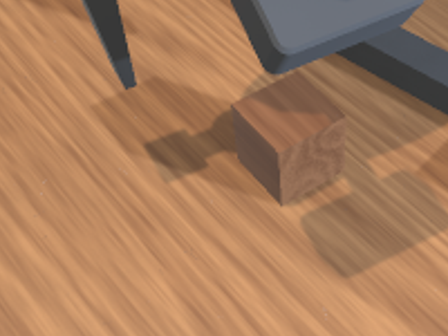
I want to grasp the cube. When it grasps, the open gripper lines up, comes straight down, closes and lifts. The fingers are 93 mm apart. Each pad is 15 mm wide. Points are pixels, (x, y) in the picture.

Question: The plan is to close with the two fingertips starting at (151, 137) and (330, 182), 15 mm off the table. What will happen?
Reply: It slips out as the fingers close.
